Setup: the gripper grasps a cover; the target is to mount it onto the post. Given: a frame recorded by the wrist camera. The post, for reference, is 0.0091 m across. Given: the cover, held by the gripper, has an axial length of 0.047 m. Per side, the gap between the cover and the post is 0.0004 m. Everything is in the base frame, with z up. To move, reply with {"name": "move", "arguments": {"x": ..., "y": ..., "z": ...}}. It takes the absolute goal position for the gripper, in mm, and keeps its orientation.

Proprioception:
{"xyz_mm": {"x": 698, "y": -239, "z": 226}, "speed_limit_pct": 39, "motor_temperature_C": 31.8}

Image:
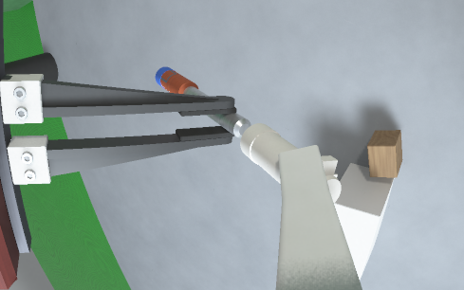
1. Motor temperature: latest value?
31.8 C
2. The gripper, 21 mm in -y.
{"name": "move", "arguments": {"x": 698, "y": -260, "z": 226}}
